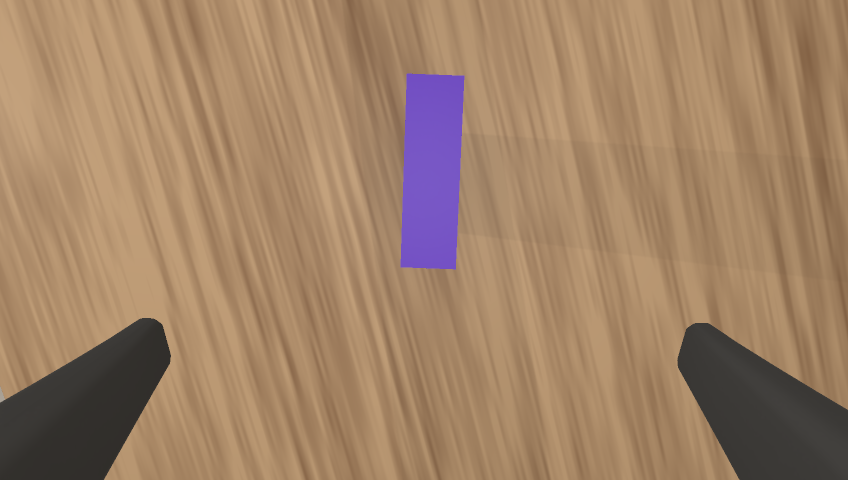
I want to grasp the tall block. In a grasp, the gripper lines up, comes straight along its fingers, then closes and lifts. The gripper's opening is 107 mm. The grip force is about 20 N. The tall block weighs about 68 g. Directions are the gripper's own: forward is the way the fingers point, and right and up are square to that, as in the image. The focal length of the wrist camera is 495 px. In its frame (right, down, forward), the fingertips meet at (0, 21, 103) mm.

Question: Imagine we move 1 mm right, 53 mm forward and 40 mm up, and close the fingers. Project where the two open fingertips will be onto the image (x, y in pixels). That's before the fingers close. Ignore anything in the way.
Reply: (230, 96) and (628, 99)

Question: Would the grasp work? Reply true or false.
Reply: true

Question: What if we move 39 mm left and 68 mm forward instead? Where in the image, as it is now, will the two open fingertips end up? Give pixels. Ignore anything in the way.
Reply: (146, 212) and (469, 214)

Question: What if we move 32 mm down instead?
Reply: (197, 448) and (650, 452)

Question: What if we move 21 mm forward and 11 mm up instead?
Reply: (198, 245) and (651, 249)

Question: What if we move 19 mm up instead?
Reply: (145, 261) and (704, 265)
